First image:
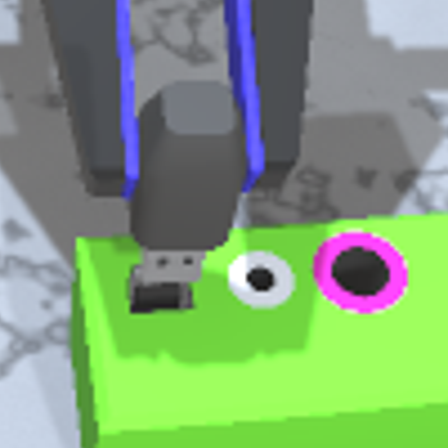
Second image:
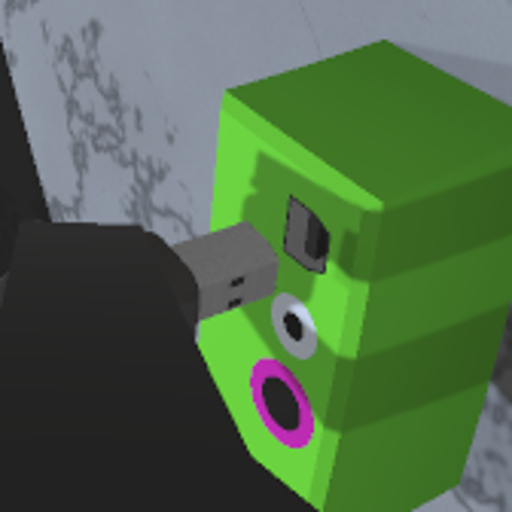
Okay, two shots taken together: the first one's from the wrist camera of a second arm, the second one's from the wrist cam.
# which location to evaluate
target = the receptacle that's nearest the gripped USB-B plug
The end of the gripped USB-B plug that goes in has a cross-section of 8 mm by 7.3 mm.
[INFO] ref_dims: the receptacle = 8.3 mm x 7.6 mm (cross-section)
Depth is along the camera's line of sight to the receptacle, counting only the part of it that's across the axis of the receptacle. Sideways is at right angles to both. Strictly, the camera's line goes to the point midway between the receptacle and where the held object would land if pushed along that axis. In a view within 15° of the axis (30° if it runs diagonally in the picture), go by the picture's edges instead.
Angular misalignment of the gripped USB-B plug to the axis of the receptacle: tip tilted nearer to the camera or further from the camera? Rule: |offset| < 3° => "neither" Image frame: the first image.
neither

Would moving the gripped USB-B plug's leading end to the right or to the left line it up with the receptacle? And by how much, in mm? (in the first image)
left, 0.8 mm

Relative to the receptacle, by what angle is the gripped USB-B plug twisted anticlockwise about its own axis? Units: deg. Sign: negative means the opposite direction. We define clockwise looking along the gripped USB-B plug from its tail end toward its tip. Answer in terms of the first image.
-3
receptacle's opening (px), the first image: (159, 286)
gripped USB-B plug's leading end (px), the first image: (168, 261)
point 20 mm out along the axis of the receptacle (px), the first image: (171, 204)
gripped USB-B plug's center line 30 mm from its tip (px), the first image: (194, 131)
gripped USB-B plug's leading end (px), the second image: (261, 260)
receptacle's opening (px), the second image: (306, 238)
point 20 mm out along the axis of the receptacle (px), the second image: (162, 290)
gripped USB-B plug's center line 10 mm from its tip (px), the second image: (187, 286)
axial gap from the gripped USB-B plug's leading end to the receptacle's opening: 6.5 mm
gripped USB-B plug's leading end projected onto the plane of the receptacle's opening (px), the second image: (305, 243)
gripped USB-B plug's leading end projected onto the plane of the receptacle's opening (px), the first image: (164, 287)
